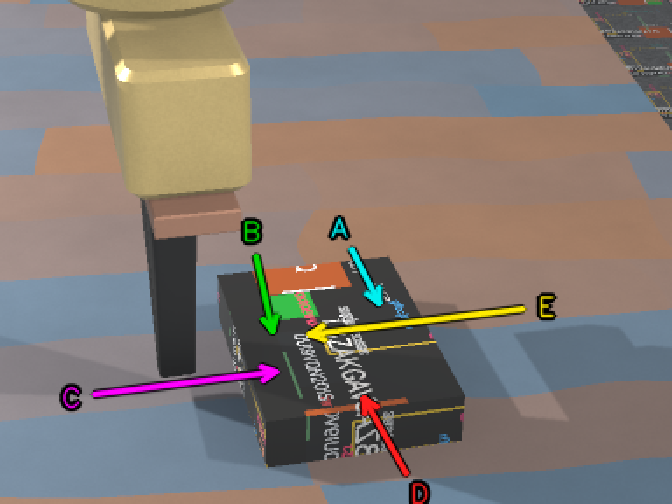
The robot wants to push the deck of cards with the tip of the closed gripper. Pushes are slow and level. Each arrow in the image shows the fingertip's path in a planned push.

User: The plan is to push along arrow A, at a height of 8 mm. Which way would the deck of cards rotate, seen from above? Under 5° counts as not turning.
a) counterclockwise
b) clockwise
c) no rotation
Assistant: b

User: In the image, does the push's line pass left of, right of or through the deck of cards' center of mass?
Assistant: Right of it

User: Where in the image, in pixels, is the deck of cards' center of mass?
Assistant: [332, 353]

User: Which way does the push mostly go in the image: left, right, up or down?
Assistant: down

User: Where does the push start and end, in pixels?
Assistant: From [352, 249] to [379, 303]
